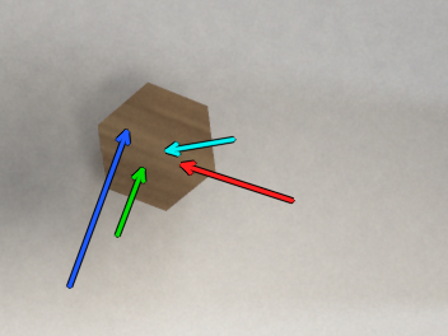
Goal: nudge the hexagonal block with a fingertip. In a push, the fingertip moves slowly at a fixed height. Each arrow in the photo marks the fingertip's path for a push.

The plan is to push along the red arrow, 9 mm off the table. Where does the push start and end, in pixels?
From [292, 200] to [182, 164]

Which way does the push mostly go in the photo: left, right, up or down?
left

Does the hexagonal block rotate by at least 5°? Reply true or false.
false
